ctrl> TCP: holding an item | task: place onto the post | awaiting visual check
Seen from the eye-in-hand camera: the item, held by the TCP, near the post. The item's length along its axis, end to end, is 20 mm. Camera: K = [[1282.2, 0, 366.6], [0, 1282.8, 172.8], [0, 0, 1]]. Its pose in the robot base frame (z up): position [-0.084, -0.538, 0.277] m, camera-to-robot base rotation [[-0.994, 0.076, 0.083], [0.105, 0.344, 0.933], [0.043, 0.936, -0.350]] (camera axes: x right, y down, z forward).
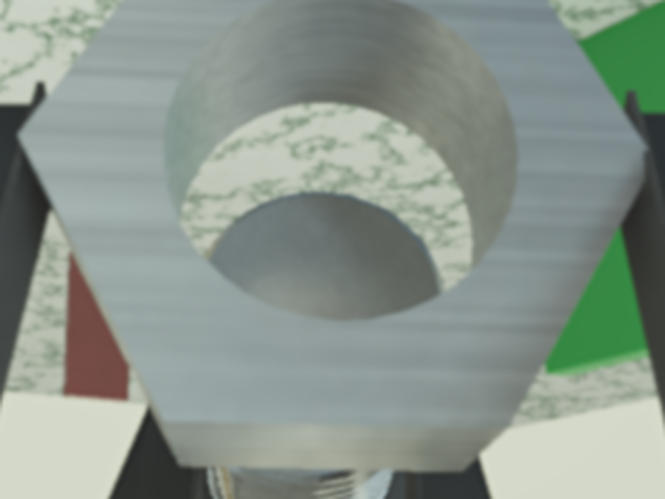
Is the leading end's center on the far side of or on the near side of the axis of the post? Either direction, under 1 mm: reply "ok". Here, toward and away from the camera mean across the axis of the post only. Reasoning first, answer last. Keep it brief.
Leading end at (326, 237), post at (320, 305)
Gap along the axis ≈ 7.7 mm
Pushed straight on, it lands at (322, 270)
Its miss has a component of 34.9 px to the far side
Scale that way ≈ 10.53 px/mm
Offset = 34.9 / 10.53 = 3.3 mm
Final answer: far side
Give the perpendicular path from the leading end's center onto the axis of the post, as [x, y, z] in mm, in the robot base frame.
[0.2, -0.3, 3.3]
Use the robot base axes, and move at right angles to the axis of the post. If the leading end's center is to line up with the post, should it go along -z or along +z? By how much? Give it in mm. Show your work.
Move right ≈ 0.2 mm, along [-0.97, 0.17, 0.16]
Move to the far side ≈ -3.3 mm, along [-0.14, 0.11, -0.98]
z: 0.2 × 0.16 + -3.3 × -0.98 = 3.3 mm
Final answer: +z, 3.3 mm
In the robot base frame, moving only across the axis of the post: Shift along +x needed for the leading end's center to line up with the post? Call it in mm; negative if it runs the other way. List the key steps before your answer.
Move right ≈ 0.2 mm, along [-0.97, 0.17, 0.16]
Move to the far side ≈ -3.3 mm, along [-0.14, 0.11, -0.98]
x: 0.2 × -0.97 + -3.3 × -0.14 = 0.3 mm
Final answer: 0.3
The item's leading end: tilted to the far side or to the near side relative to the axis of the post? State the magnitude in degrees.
far side, 5°
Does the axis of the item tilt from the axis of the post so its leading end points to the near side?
no
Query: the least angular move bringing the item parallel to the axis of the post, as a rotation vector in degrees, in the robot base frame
[5, -1, 0]
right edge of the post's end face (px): (441, 321)
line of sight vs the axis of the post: 20°
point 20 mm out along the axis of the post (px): (332, 214)
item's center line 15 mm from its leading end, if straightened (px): (336, 158)
